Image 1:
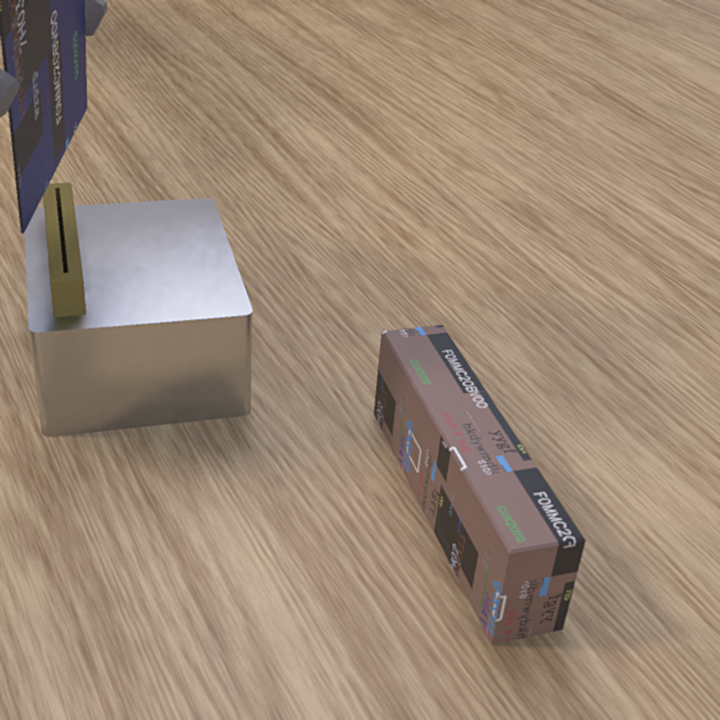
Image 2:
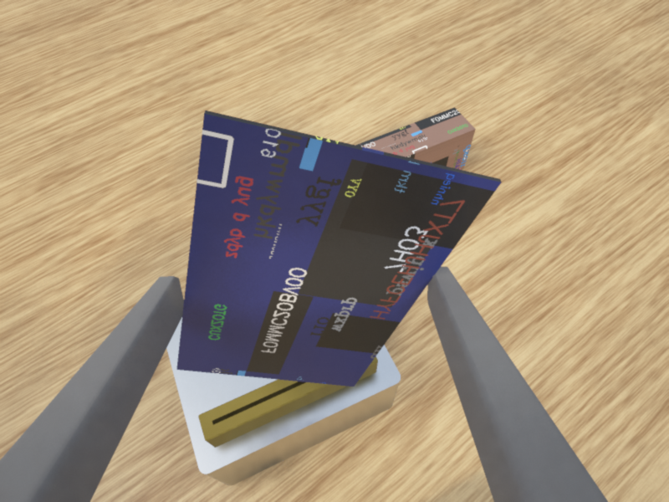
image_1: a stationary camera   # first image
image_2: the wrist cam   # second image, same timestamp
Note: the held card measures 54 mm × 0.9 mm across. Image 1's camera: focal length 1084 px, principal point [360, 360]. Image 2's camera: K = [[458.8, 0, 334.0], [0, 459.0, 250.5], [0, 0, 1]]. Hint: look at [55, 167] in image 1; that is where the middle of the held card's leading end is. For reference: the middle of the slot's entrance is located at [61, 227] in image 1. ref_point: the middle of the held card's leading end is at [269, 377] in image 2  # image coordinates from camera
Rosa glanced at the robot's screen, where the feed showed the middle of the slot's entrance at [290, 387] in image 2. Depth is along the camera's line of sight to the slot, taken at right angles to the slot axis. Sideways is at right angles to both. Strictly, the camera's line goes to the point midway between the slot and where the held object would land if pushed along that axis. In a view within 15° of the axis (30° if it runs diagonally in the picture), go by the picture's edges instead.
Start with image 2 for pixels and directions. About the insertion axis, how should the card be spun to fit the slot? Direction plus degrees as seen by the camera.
CCW 23°
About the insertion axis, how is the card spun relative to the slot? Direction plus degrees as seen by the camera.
CW 23°
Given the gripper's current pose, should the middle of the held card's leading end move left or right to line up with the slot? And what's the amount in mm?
Right, 4.8 mm
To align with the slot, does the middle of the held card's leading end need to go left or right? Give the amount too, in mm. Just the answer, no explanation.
Right, 4.8 mm
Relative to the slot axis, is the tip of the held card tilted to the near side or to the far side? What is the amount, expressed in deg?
Near side, 1°
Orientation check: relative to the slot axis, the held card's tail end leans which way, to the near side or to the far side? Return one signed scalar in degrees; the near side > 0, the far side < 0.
-1
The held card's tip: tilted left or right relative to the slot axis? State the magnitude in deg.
Left, 21°
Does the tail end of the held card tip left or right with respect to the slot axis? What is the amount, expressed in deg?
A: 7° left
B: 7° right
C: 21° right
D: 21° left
C
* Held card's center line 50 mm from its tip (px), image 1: [47, 28]
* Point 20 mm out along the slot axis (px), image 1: [55, 165]
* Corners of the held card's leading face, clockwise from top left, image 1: [83, 110], [86, 111], [25, 230], [22, 229]
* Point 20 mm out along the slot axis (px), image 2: [283, 368]
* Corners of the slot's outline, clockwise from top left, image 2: [214, 419], [359, 353], [361, 357], [215, 423]
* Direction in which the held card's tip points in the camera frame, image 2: [-0.29, 0.65, 0.70]
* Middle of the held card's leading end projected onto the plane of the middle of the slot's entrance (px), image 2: [277, 393]
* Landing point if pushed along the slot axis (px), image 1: [60, 220]
